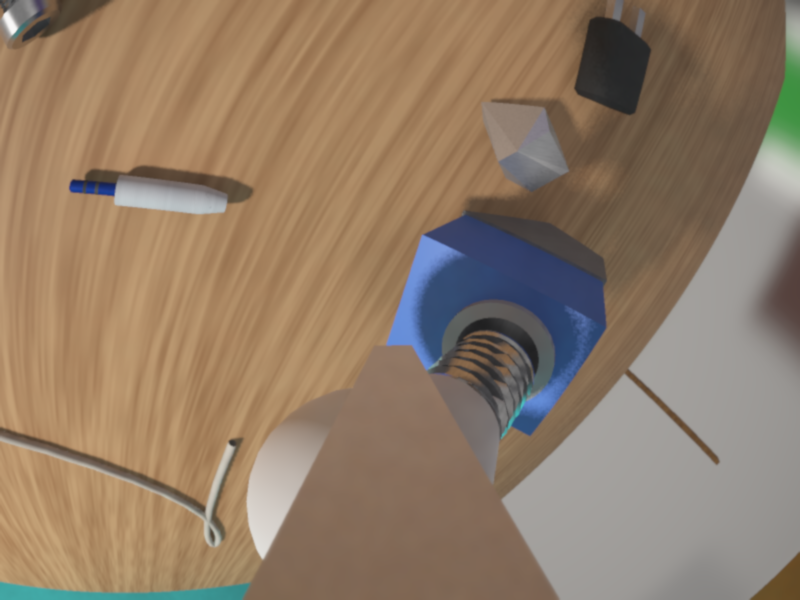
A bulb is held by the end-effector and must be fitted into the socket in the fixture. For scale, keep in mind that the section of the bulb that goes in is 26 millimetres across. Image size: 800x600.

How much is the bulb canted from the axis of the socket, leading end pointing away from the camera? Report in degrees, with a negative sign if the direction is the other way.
-4

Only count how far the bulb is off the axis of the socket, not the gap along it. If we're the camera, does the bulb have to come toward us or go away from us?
away from us

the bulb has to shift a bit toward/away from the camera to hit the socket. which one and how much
away, 0.8 mm

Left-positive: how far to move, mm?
1.0 mm

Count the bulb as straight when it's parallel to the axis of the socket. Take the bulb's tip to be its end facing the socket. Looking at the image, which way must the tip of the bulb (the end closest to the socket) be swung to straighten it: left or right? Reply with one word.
left

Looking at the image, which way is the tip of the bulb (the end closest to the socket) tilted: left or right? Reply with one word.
right
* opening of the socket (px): (496, 357)
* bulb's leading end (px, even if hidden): (494, 368)
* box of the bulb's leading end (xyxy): [458, 331, 532, 402]
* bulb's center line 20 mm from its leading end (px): (461, 407)
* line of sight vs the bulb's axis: 39°
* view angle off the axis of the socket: 33°
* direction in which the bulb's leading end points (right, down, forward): [0.59, -0.34, 0.73]
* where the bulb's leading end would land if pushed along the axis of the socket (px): (499, 357)
